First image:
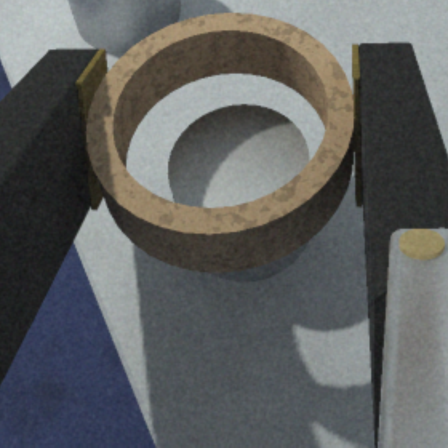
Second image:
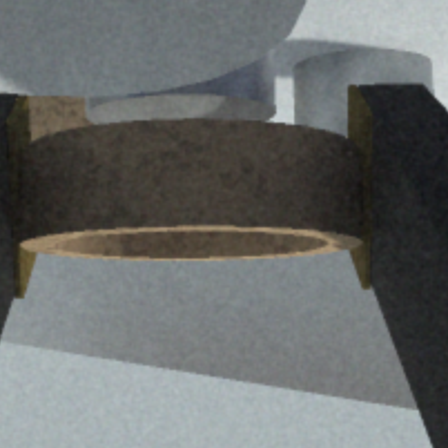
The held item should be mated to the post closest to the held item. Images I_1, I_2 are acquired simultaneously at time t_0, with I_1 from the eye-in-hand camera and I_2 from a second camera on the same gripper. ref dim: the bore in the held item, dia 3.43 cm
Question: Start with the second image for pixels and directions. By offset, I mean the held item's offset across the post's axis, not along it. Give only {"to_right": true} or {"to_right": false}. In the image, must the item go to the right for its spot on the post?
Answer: {"to_right": false}
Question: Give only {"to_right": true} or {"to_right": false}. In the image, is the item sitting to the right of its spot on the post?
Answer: {"to_right": true}
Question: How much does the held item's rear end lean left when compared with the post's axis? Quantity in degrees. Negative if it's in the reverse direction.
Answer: 1
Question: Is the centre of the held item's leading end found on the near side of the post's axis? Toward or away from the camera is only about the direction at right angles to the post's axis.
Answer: Yes
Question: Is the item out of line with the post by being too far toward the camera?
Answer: Yes
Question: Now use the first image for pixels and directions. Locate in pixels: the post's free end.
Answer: [238, 162]
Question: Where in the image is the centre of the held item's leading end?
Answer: [227, 153]
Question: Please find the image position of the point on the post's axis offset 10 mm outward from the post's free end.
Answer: [232, 128]
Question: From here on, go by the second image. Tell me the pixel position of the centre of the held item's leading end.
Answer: [191, 151]
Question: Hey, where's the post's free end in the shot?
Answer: [181, 115]
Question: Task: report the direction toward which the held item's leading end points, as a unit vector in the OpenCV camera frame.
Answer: [-0.01, -0.96, 0.28]
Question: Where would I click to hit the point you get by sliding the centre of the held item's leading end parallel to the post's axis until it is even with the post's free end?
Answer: [190, 112]
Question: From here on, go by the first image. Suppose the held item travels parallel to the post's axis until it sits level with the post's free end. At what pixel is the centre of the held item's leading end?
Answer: [231, 170]
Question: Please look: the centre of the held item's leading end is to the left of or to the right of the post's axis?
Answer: Left
